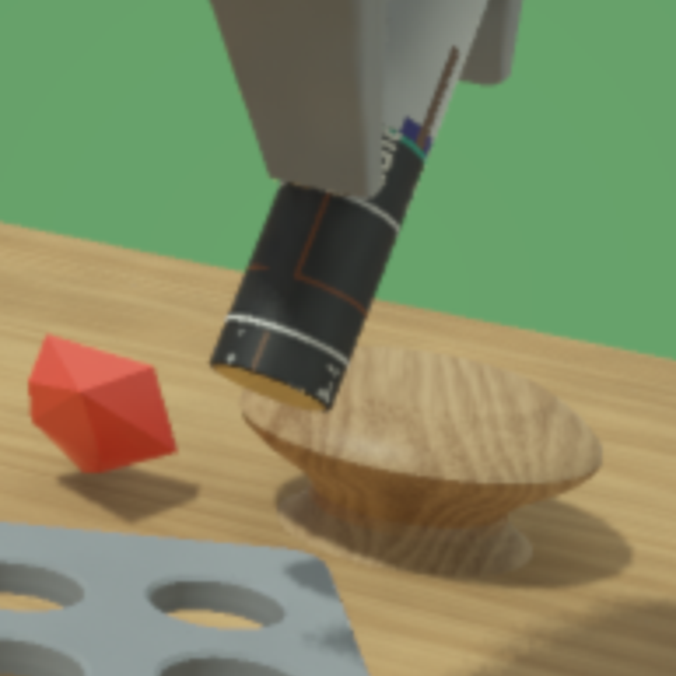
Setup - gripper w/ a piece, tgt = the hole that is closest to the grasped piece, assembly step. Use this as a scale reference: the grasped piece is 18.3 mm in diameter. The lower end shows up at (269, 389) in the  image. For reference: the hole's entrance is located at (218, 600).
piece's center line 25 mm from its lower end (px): (332, 225)
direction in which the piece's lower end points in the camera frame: [-0.35, 0.91, -0.21]
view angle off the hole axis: 69°
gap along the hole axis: 30.3 mm
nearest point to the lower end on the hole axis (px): (247, 391)
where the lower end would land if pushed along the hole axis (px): (239, 595)
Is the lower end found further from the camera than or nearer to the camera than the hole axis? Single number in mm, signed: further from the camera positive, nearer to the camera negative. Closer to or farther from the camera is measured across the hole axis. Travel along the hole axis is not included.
3.2
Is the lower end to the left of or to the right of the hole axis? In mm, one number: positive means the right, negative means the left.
2.9
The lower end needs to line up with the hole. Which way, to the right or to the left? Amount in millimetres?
2.9 mm left
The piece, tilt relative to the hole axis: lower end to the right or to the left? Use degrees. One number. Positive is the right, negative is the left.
-13
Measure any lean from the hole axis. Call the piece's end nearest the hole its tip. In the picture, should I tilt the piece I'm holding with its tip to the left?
No
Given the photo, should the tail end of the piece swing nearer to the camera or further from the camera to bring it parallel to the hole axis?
nearer
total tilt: 26°
